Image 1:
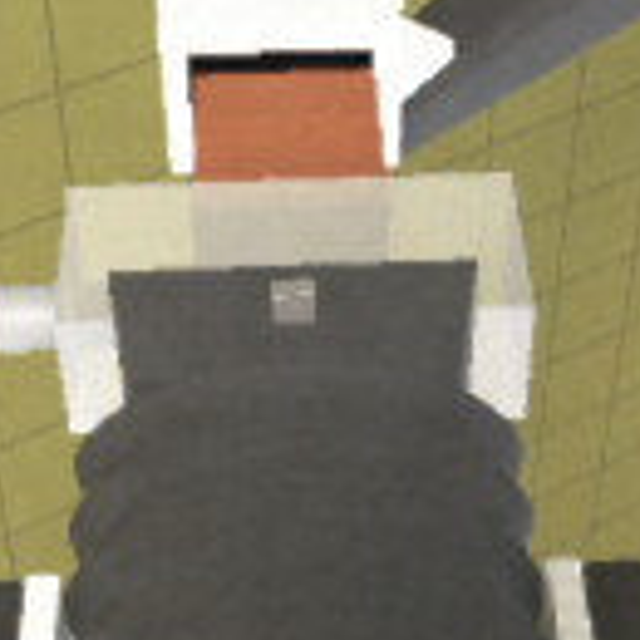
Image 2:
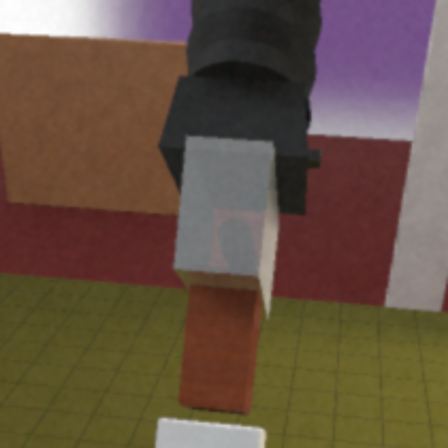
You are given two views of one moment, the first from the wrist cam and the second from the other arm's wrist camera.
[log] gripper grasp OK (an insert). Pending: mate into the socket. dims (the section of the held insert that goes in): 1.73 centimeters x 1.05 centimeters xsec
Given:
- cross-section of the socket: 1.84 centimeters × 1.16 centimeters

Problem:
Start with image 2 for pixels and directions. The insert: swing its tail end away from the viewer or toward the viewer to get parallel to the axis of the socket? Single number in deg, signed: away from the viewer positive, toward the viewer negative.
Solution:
0.1

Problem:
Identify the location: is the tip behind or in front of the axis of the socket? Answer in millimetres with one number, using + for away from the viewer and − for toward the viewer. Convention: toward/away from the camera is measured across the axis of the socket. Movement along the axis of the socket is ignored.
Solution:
-0.4

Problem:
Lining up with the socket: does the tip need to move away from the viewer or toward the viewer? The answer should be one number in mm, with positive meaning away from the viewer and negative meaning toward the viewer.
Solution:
0.4
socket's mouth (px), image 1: [282, 102]
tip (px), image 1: [287, 118]
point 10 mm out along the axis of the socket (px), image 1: [284, 162]
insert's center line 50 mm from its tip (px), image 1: [299, 481]
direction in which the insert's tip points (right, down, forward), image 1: [-0.03, -0.74, 0.68]
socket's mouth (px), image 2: [216, 424]
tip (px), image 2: [216, 410]
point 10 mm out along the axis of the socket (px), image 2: [222, 364]
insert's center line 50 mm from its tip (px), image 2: [248, 102]
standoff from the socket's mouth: 2.3 mm
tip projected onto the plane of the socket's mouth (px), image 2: [214, 424]
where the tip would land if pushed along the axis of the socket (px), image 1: [286, 104]
